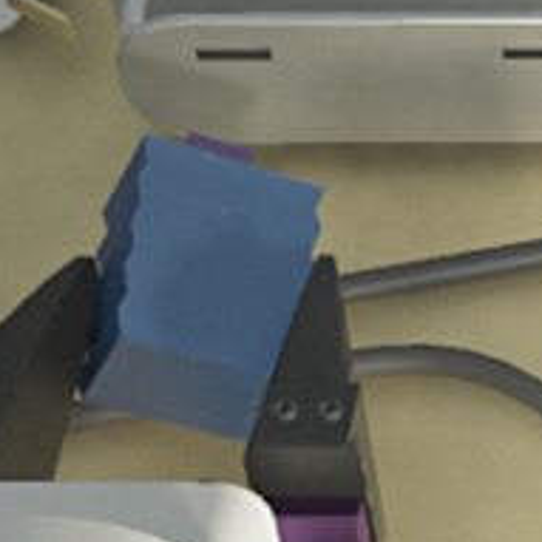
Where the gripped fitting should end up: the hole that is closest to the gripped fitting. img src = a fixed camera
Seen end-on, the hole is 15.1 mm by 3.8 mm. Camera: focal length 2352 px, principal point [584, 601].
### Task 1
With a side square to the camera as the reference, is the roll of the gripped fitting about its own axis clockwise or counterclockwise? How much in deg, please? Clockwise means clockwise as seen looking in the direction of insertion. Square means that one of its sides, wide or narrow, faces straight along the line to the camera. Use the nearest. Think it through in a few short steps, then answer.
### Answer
Across its tip, its midline runs from [189, 134] to [250, 152]
Square to the camera, that would run from [188, 138] to [252, 148]
So it's rolled about 13° clockwise
So: 13° clockwise
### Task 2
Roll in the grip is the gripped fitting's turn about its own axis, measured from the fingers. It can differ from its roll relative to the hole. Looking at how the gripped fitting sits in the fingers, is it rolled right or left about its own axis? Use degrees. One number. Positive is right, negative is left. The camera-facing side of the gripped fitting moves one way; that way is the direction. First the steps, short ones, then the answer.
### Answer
Across its tip, its midline runs from [189, 134] to [250, 152]
Square in the fingers, that would run from [189, 144] to [251, 143]
So it's rolled about 31° right
So: 31
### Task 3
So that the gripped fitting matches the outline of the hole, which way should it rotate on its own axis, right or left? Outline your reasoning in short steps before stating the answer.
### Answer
Across its tip, its midline runs from [189, 134] to [250, 152]
Matched to the hole, that would run from [188, 142] to [252, 144]
So it's rolled about 27° right
So: Left
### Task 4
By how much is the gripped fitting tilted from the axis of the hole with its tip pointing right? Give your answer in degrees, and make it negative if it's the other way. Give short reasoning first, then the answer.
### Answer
Tip at [220, 143]
50 mm back along its center line: [192, 356]
If it were straight, that would be at [202, 356]
The difference has a component of 10.4 px left
At about 5.15 px/mm, that's 10.4 / 5.15 = 2.0 mm
Its tail end leans asin(2.0 / 50) = 2° that way, so its tip points right
So: 2
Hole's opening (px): [233, 54]
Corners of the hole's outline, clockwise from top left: [196, 49], [268, 48], [271, 59], [199, 60]
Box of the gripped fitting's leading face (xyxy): [187, 131, 252, 155]
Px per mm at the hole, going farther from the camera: 2.9
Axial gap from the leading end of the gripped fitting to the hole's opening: 23.2 mm
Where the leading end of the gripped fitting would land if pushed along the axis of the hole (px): [228, 50]
